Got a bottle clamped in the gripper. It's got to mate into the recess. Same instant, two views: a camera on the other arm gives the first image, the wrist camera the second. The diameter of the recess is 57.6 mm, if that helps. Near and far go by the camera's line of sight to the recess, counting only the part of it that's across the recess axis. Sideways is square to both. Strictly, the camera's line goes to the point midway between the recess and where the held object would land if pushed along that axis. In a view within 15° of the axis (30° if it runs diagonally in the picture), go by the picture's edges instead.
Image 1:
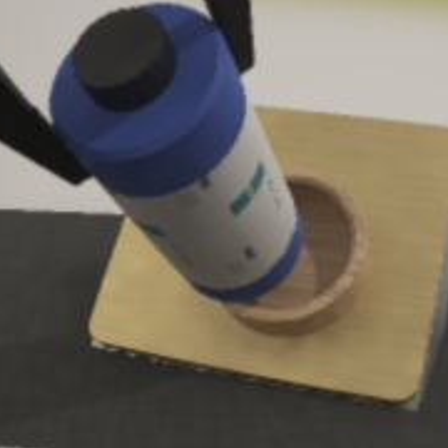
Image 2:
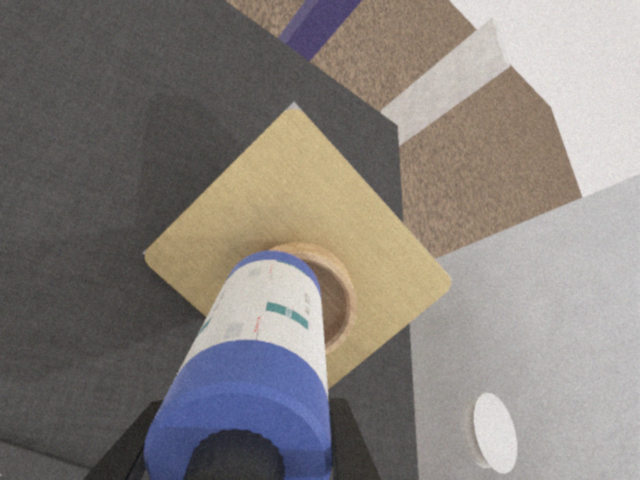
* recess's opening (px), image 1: [280, 241]
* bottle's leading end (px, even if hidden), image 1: [239, 241]
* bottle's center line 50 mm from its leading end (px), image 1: [203, 185]
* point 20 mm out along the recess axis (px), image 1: [269, 218]
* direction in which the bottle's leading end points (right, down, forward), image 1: [0.10, 0.41, 0.91]
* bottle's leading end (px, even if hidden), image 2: [272, 294]
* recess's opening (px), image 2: [297, 309]
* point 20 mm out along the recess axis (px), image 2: [297, 325]
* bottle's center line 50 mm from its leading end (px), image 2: [263, 340]
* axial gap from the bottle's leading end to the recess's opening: 0.9 mm
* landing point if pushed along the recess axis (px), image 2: [273, 293]
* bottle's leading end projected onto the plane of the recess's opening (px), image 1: [240, 242]

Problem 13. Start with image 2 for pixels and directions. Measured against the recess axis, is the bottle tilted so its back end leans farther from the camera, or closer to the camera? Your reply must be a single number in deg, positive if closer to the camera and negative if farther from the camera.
-1

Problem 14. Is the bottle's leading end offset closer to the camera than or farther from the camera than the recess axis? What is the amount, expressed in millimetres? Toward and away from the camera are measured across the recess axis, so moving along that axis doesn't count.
closer, 8.4 mm

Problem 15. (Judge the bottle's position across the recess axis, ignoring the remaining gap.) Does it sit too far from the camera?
No.

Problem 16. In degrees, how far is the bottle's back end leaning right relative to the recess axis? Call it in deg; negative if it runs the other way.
-1

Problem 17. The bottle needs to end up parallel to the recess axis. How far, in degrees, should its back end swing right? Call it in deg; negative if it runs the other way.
1
